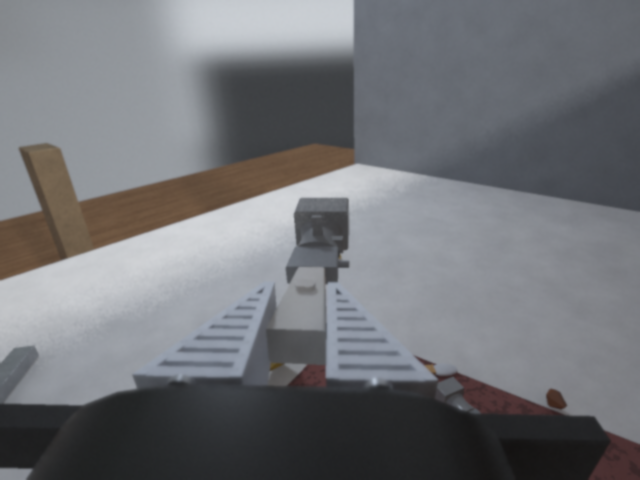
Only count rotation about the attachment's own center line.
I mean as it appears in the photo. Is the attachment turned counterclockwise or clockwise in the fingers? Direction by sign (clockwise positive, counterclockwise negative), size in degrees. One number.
-3
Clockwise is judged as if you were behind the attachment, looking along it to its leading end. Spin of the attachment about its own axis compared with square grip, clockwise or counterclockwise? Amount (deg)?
Counterclockwise, 3°
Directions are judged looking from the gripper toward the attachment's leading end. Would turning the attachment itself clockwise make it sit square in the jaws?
Yes
